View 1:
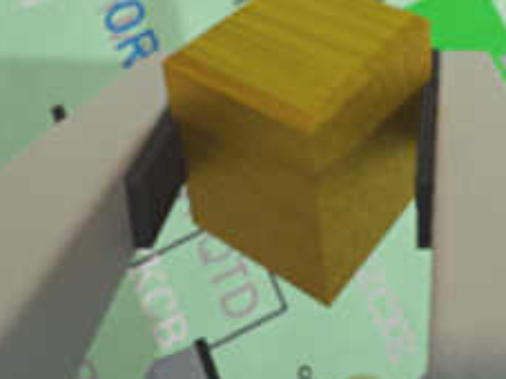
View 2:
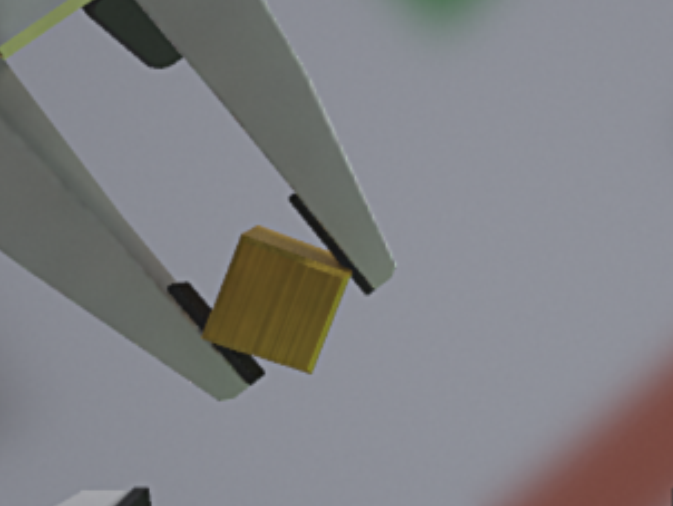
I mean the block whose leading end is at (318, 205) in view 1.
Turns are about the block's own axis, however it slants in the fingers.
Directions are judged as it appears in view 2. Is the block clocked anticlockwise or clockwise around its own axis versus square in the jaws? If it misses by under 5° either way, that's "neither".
anticlockwise
